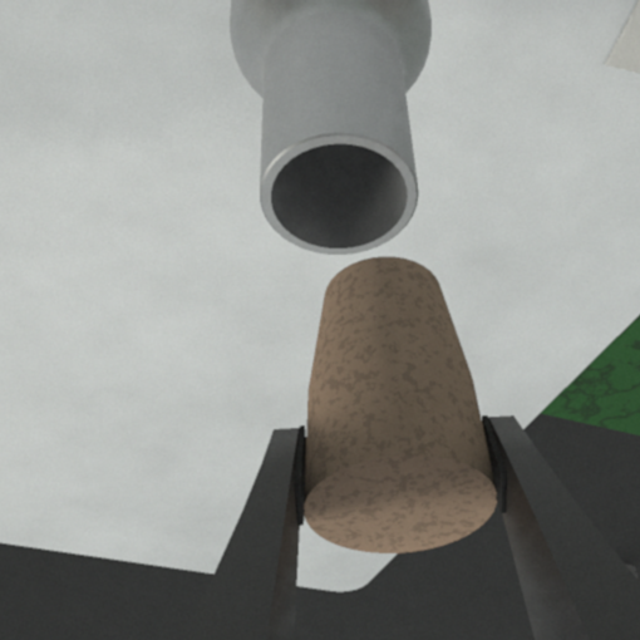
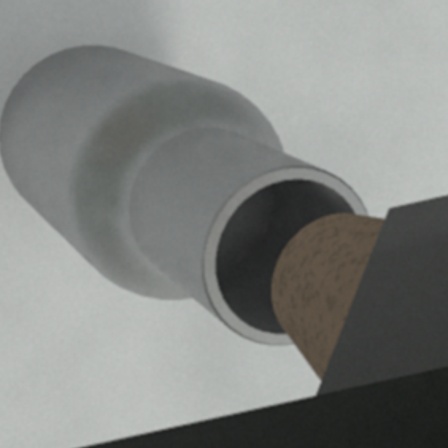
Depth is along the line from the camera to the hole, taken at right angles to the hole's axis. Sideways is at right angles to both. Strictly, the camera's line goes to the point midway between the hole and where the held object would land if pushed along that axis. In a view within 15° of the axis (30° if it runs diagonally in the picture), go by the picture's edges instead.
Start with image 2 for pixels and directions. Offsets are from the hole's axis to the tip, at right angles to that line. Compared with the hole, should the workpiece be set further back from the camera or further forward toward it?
Further back
